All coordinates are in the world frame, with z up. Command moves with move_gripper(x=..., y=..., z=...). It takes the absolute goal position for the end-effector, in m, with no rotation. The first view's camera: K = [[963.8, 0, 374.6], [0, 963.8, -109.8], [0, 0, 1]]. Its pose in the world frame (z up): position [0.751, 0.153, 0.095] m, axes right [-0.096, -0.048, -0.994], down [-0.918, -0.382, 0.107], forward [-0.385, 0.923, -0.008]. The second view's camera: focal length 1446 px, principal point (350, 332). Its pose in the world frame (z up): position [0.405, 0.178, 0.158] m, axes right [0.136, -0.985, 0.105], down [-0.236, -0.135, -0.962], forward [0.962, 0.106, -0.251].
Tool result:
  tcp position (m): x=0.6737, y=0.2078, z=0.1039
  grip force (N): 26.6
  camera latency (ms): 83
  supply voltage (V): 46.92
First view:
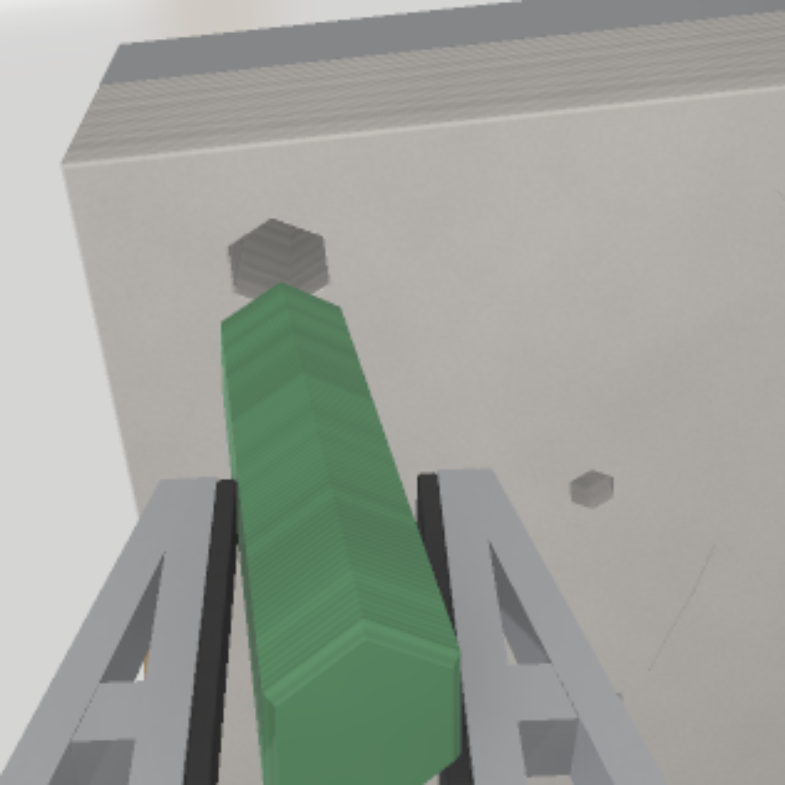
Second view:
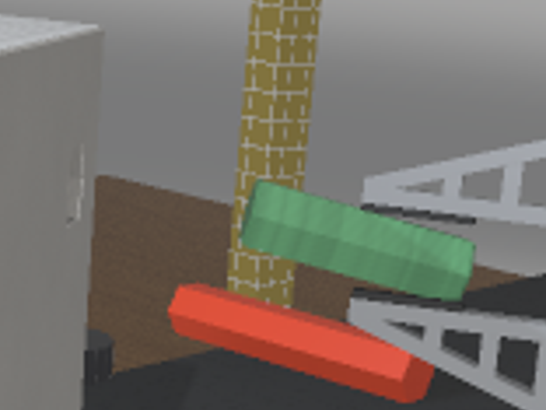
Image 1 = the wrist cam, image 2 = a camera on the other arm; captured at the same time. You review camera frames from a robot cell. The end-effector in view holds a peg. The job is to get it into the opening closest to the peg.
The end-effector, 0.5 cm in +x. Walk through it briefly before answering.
Now at x=0.6737, y=0.2078, z=0.1039
Move by x=0.0050, y=0.0000, z=0.0000
x: 0.6737 + 0.0050 = 0.6787
y: 0.2078 + 0.0000 = 0.2078
z: 0.1039 + 0.0000 = 0.1039
=> move_gripper(x=0.6787, y=0.2078, z=0.1039)
